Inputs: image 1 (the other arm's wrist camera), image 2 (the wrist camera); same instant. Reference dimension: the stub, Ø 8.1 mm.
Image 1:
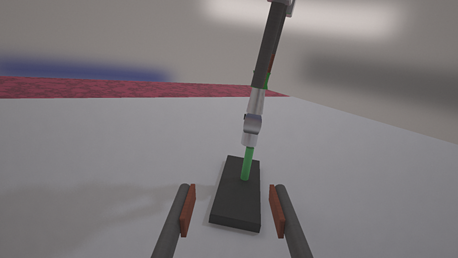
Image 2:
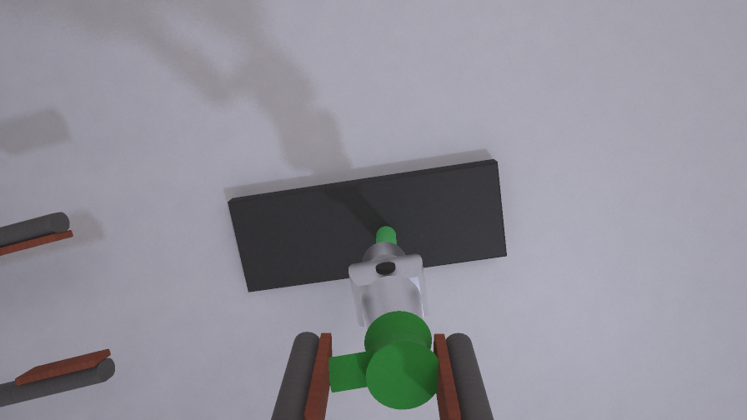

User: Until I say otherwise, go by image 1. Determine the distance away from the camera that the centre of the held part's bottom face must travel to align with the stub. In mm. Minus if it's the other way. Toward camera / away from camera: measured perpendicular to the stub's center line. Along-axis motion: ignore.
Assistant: 0
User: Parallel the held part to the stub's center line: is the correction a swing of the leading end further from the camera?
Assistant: Yes
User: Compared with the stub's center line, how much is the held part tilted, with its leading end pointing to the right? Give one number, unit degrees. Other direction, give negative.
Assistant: 0
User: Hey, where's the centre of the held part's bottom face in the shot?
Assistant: (248, 144)
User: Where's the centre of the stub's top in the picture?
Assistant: (250, 147)
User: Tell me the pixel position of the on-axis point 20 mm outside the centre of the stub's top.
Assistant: (253, 128)
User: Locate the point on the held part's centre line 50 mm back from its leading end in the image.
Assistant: (258, 92)
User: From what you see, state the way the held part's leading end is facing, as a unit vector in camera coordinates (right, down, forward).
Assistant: [-0.15, 0.95, 0.27]
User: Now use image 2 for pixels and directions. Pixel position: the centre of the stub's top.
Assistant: (386, 265)
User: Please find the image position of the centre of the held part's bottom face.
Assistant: (384, 263)
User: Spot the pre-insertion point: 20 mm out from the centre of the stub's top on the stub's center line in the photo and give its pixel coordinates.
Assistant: (386, 288)
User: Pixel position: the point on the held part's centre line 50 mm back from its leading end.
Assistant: (396, 333)
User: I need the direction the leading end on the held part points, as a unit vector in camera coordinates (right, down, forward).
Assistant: [-0.04, -0.23, 0.97]
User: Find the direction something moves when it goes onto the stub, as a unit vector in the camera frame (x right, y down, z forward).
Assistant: [0.02, -0.24, 0.97]
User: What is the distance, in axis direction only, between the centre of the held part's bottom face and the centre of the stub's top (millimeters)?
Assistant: 3 mm
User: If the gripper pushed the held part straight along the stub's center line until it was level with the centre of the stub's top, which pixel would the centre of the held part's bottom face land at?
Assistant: (384, 259)
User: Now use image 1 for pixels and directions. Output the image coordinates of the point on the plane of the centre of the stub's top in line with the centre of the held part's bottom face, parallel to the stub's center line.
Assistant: (247, 147)
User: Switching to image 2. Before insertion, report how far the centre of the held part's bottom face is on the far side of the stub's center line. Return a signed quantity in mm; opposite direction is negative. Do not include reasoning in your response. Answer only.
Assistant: -2
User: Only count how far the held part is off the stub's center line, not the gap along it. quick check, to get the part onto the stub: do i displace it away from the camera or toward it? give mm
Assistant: away from the camera, 2 mm
